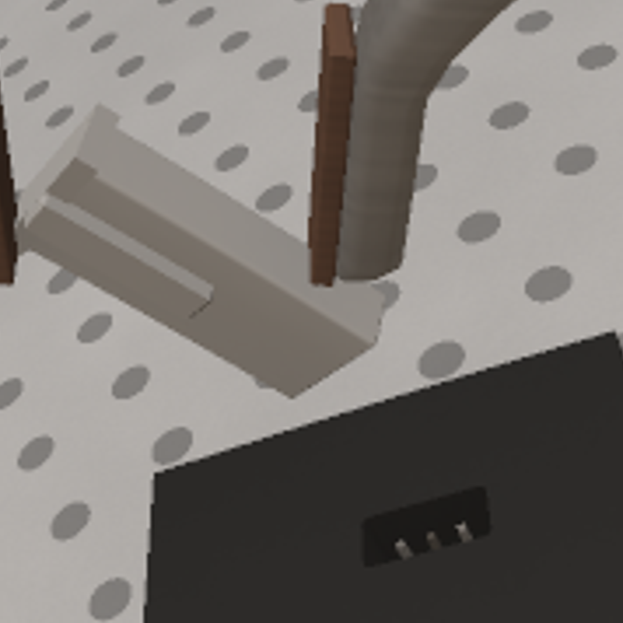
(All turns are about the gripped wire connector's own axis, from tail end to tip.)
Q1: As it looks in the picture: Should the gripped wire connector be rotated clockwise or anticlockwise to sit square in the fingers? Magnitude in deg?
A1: 23° anticlockwise
